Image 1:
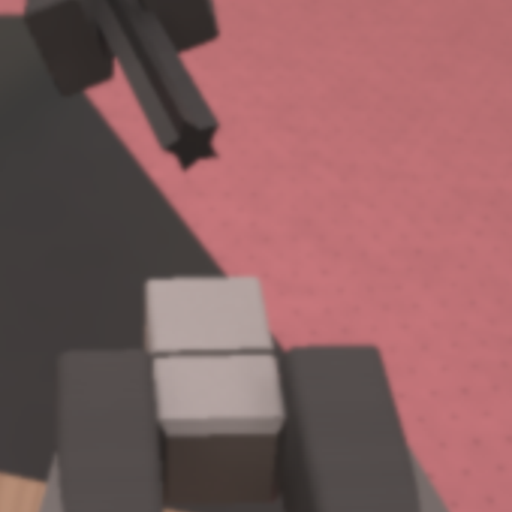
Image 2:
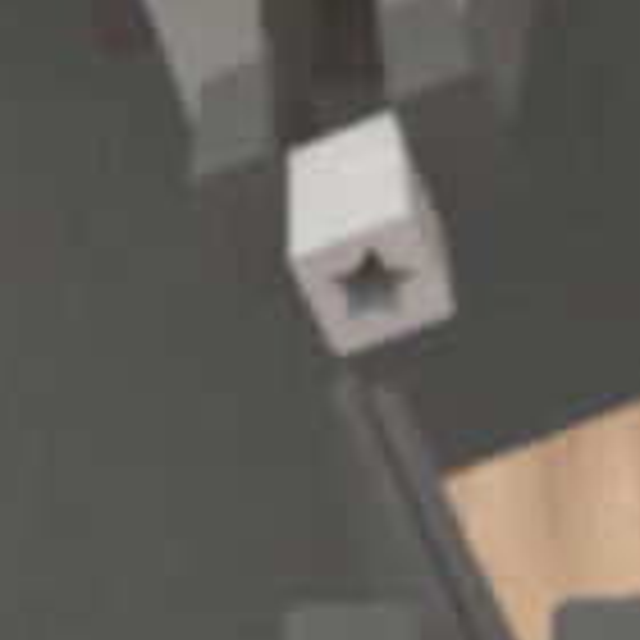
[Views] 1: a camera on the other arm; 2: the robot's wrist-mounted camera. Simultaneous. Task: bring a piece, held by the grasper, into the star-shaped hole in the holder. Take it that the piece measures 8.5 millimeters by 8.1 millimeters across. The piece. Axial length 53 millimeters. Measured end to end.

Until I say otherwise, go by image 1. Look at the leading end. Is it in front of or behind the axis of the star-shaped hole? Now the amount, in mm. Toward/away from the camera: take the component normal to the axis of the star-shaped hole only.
6.0 mm in front

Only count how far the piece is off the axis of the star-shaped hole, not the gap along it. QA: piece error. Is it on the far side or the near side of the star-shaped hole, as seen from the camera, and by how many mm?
Near side, 6.0 mm

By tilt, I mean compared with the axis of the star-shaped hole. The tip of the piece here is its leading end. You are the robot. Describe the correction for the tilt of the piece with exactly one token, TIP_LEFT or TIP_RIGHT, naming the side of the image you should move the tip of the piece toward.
TIP_LEFT

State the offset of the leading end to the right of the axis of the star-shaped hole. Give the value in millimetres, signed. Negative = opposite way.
2.0

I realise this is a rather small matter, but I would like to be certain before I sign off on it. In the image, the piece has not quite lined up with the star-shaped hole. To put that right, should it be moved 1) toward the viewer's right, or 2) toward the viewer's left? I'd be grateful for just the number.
2
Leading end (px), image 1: (193, 145)
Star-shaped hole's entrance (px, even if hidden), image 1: (201, 321)
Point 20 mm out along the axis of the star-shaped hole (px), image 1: (189, 223)
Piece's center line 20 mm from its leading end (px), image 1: (157, 78)
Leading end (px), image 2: (349, 409)
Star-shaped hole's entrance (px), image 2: (372, 286)
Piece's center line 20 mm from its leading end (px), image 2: (406, 540)
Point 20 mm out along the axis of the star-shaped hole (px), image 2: (383, 397)
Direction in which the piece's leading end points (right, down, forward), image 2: [-0.19, -0.56, 0.81]
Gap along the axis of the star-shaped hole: 29.4 mm
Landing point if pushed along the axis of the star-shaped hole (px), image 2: (338, 241)
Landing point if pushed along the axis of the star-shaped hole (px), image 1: (213, 279)

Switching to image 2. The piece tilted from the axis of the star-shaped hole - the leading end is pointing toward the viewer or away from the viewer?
Away

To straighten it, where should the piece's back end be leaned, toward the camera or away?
It should be leaned away from the camera.
